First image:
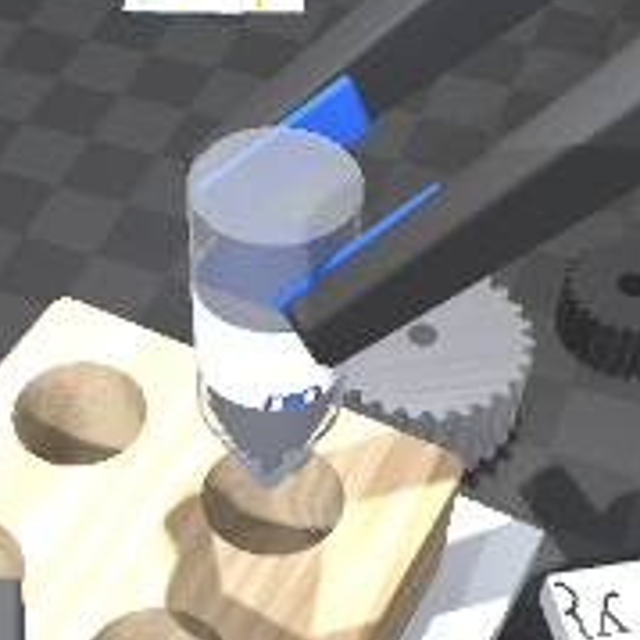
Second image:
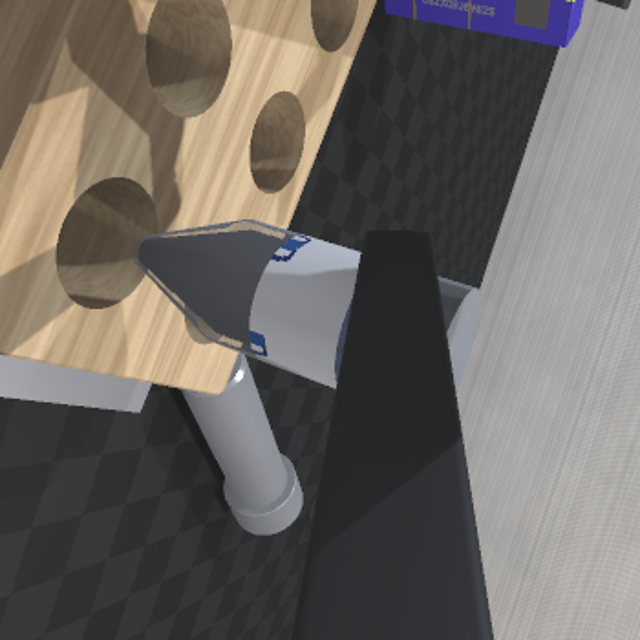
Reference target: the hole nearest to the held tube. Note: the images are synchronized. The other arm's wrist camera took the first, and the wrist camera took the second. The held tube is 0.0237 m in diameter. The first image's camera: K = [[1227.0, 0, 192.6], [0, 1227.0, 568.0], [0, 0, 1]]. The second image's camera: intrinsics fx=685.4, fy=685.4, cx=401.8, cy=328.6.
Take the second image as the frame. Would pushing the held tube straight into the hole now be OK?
Yes. It's lined up and straight, so push it straight in.
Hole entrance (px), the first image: (272, 496)
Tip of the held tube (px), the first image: (267, 475)
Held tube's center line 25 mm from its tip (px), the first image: (270, 382)
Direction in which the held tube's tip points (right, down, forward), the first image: [0.04, 0.54, 0.84]
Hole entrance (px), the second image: (111, 244)
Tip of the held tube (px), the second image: (143, 250)
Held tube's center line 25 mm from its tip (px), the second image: (252, 287)
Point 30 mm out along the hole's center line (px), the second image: (240, 288)
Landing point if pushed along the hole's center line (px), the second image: (115, 240)
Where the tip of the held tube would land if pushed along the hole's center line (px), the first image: (267, 498)

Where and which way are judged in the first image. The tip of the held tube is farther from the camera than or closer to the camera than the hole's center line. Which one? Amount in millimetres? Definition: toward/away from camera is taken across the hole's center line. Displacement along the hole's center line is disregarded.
0.6 mm closer
